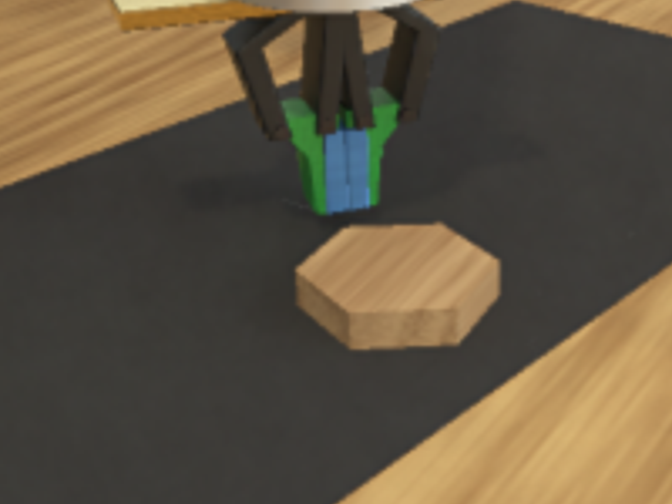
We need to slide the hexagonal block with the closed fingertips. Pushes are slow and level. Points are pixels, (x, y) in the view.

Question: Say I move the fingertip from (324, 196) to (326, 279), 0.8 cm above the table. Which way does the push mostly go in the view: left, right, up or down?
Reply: down

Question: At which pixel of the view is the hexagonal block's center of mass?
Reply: (398, 283)

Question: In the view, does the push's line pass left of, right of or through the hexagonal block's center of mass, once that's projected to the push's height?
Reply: Left of it

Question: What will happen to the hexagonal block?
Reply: It slides, and turns counterclockwise by about 35° (seen from above).
